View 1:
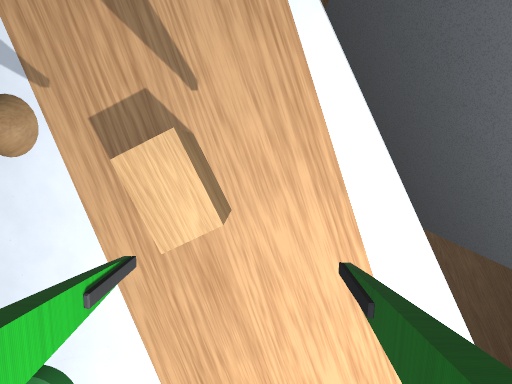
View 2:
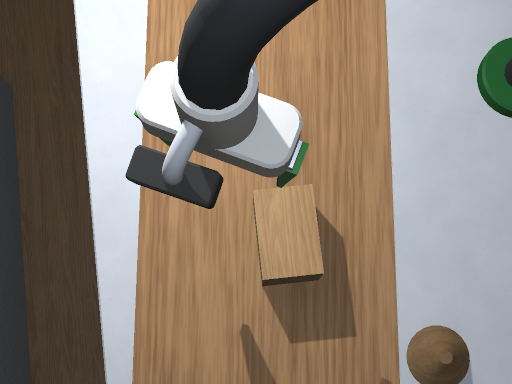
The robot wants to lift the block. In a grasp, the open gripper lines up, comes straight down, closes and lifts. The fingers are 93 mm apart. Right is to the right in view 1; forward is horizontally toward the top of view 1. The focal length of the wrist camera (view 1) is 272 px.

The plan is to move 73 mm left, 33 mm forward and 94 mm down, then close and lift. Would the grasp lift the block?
No.

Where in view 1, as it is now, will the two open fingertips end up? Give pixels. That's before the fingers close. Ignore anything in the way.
[96, 175] and [213, 178]

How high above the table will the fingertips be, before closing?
73 mm
